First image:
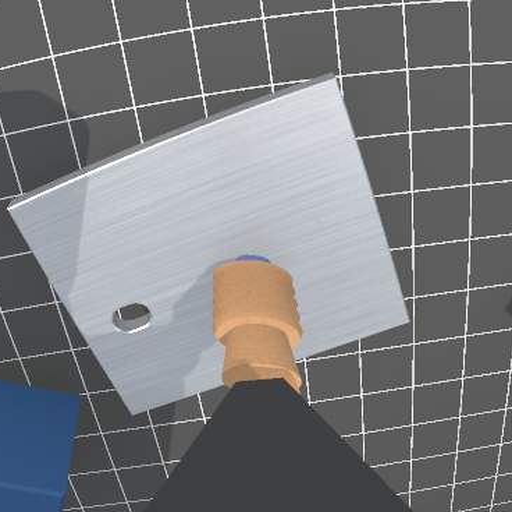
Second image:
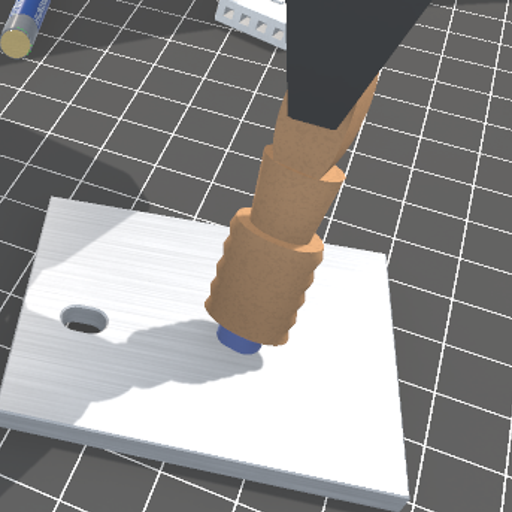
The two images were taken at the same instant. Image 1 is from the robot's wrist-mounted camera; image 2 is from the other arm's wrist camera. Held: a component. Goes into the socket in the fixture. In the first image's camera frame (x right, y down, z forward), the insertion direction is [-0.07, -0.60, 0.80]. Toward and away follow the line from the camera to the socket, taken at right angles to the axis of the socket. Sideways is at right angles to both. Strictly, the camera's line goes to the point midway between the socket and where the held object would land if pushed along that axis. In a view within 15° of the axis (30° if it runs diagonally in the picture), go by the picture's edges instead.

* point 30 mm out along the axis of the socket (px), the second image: (105, 218)
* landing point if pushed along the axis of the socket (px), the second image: (237, 341)
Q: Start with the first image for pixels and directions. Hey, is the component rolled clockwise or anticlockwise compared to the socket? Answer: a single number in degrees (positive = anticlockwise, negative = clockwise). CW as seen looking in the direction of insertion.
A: -27
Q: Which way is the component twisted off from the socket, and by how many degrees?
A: Clockwise, 27°
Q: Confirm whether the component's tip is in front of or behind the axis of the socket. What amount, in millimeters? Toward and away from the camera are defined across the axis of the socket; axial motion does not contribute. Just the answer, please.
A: 14.9 mm in front
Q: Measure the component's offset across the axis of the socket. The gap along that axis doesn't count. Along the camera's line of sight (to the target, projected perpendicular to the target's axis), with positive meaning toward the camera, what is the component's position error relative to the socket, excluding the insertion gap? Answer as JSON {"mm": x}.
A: {"mm": 14.9}
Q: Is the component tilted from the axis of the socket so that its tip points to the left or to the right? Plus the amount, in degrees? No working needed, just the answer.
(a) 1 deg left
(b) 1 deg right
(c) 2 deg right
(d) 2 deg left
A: c
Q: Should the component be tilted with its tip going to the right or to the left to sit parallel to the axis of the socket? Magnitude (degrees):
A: 2 deg left
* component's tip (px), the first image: (252, 267)
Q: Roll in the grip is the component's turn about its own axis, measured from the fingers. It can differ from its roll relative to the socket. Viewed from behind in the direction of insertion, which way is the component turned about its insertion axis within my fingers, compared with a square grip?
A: Clockwise
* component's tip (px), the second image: (238, 340)
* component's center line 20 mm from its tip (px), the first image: (255, 308)
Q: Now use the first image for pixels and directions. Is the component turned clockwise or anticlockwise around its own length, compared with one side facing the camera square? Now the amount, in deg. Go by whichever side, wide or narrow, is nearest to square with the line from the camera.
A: 12 deg clockwise
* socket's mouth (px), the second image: (84, 318)
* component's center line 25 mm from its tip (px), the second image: (270, 254)
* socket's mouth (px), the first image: (131, 318)
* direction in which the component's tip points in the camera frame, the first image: [-0.03, -0.57, 0.82]
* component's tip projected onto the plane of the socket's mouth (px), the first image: (251, 266)
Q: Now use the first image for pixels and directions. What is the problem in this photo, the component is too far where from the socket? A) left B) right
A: B
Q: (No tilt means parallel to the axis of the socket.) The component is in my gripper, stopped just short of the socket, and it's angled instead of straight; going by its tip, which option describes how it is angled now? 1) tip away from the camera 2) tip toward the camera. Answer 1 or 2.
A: 1
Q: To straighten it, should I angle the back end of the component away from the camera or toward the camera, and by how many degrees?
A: Away from the camera, 2 degrees
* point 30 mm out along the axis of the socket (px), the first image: (123, 392)
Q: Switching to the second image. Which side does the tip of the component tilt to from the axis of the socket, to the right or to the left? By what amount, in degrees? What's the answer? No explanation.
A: 2 deg right
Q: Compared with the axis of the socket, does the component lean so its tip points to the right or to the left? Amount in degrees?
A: 2 deg right
